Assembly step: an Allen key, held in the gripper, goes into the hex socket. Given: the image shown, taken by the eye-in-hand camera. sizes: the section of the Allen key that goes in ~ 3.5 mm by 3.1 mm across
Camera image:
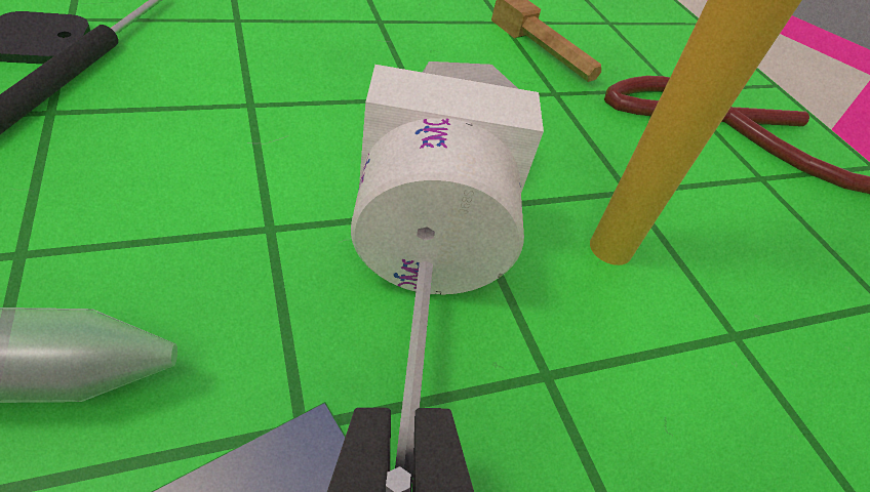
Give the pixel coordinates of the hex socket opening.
(425,233)
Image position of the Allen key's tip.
(426,265)
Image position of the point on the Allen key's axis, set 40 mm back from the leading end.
(408,430)
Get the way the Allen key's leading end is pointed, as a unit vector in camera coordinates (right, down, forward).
[0.07, -0.70, 0.71]
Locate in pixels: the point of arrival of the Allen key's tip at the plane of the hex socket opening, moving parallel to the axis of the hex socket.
(426,264)
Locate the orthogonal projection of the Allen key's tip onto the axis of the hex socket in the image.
(425,234)
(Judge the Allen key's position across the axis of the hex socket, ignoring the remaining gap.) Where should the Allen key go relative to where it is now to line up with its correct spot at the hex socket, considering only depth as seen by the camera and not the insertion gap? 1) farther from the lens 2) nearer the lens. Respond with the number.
2
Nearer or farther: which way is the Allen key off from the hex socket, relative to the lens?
Farther
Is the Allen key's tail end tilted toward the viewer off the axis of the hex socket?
yes
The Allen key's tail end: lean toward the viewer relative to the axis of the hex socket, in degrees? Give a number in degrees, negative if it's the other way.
2
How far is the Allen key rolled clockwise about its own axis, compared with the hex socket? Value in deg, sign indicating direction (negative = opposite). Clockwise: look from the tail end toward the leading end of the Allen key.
-6
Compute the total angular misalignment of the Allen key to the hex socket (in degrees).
2°
